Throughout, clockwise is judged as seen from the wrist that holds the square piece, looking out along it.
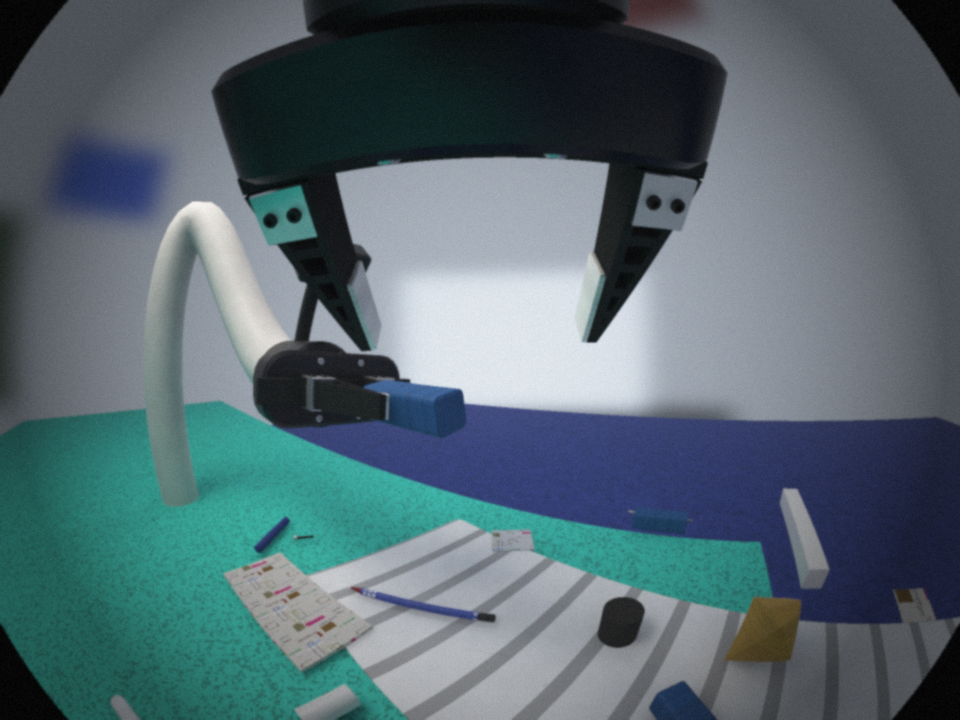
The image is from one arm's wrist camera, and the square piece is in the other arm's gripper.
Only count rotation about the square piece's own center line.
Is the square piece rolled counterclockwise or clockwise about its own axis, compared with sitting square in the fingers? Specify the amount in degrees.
13.1° clockwise
